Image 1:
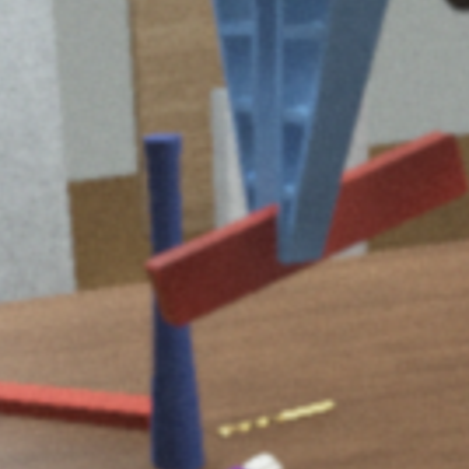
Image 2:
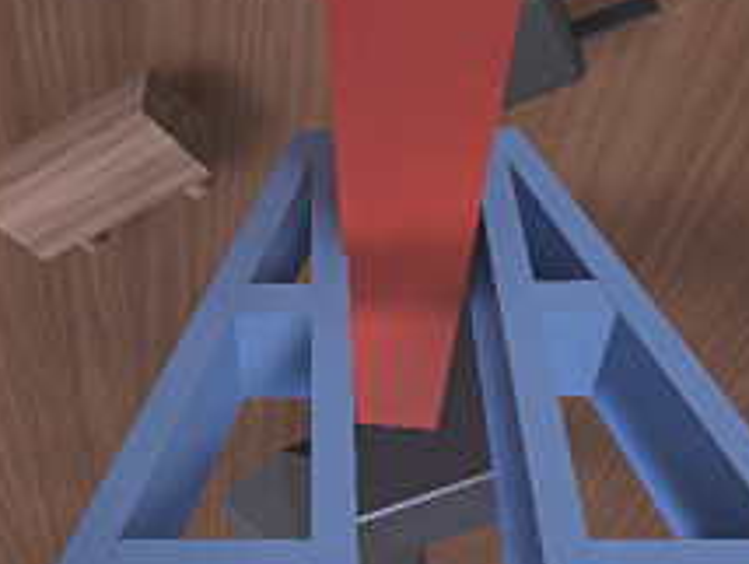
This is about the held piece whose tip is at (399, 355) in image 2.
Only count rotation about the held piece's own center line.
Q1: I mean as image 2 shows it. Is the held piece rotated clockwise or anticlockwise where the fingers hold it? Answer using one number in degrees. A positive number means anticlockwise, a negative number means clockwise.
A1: -6
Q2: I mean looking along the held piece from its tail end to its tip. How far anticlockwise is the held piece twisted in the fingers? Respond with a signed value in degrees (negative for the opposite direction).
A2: -6
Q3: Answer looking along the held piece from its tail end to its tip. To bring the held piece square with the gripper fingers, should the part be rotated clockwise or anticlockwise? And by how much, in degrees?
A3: Anticlockwise, 6°
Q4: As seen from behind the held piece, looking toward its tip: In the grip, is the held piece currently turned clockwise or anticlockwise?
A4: Clockwise
